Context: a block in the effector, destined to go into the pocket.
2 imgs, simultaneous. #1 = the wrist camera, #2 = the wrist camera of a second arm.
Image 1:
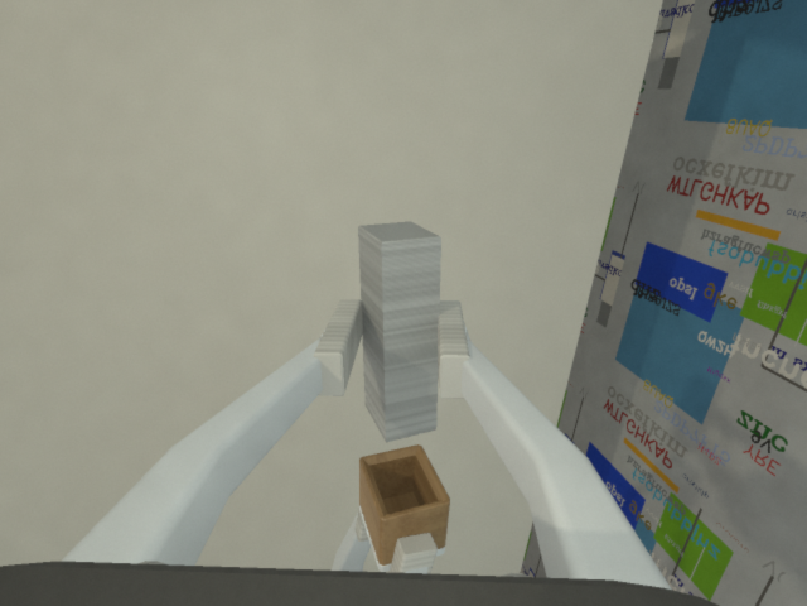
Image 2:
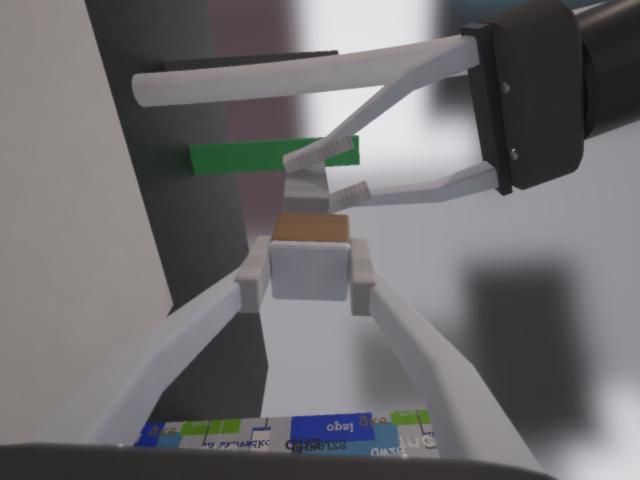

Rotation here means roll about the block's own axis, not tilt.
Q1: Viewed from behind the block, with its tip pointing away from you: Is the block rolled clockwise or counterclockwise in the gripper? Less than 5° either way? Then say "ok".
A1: counterclockwise
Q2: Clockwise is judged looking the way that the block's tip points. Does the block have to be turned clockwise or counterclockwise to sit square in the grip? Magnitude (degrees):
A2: 24° clockwise
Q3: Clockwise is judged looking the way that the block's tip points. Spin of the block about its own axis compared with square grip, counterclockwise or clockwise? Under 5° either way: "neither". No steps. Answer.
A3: counterclockwise
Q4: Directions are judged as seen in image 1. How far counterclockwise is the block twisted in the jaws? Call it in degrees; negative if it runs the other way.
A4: +24
